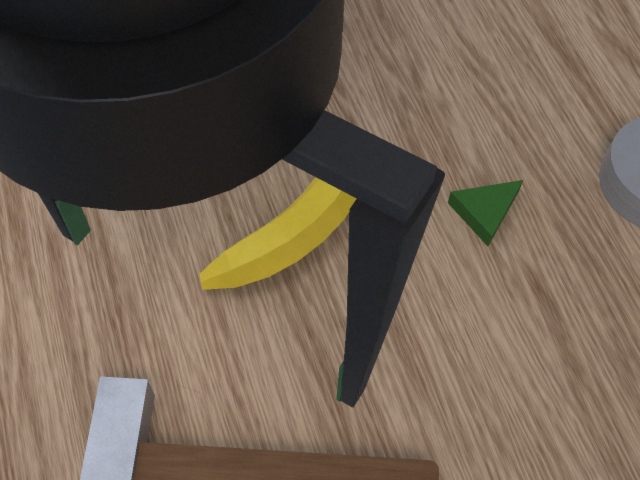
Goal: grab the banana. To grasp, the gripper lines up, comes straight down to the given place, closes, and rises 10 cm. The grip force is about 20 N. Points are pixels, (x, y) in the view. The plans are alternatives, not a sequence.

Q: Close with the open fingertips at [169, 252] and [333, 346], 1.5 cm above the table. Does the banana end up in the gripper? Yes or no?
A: No

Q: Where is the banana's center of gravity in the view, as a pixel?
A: [298, 221]

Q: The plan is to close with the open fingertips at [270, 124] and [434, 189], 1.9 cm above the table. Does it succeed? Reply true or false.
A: false
